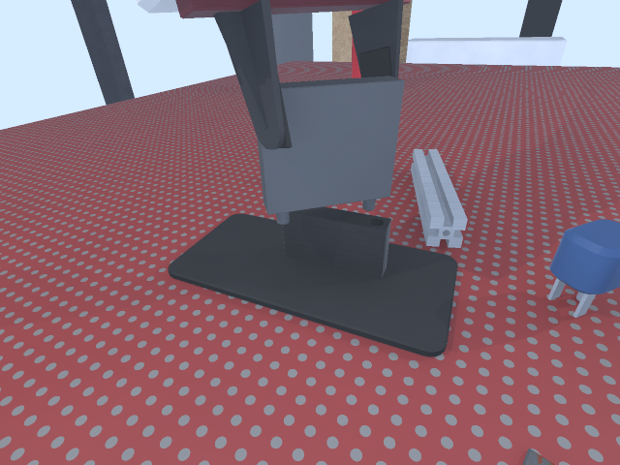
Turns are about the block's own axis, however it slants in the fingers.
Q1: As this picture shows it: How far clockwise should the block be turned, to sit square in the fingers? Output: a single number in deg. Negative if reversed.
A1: -25.2

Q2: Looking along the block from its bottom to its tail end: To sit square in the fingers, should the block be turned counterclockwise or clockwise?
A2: clockwise

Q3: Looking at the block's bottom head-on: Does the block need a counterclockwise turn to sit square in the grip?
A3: no

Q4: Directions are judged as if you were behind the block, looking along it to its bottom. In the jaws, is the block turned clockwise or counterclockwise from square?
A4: clockwise
